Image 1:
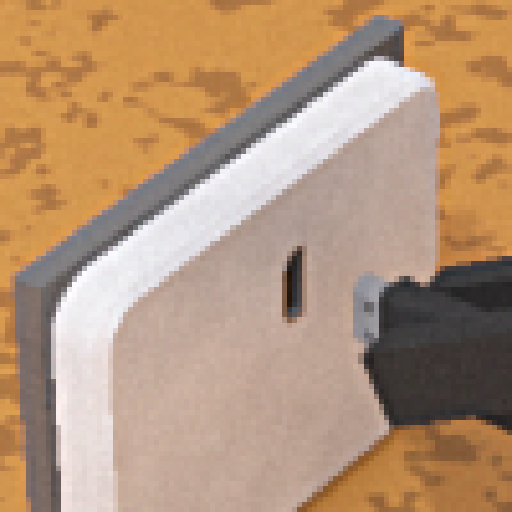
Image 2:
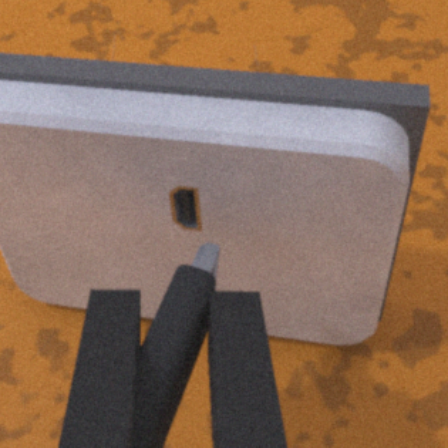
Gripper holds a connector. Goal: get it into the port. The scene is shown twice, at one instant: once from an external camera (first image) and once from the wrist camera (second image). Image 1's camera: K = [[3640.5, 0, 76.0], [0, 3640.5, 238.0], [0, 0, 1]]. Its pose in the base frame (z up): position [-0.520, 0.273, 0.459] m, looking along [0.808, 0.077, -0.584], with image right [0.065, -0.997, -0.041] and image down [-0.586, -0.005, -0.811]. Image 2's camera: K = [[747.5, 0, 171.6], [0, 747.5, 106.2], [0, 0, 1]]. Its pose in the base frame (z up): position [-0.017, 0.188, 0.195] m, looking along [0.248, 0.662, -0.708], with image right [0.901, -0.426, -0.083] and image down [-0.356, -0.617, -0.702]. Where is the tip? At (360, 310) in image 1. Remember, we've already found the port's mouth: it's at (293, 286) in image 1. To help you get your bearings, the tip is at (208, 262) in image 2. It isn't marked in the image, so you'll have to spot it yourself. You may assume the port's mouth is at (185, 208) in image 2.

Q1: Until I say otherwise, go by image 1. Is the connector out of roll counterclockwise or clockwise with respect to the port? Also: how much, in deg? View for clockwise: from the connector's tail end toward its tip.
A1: clockwise, 5 deg
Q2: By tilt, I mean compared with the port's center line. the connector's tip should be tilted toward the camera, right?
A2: yes
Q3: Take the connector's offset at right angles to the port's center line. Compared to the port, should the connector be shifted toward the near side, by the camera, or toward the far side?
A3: Toward the near side, 8 mm.
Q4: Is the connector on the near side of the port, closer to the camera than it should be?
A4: No
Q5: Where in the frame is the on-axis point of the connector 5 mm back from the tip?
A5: (379, 319)
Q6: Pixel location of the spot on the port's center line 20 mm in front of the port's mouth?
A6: (381, 326)
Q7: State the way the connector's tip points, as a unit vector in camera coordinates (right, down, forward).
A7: [-0.65, -0.30, 0.70]
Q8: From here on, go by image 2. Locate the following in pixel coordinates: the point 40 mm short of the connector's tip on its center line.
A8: (140, 425)
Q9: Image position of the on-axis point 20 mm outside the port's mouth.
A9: (167, 284)
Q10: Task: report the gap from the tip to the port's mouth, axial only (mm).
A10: 10 mm
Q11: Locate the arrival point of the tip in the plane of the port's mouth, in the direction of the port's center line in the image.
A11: (215, 224)
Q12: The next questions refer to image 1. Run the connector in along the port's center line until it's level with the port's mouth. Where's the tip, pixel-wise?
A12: (316, 290)
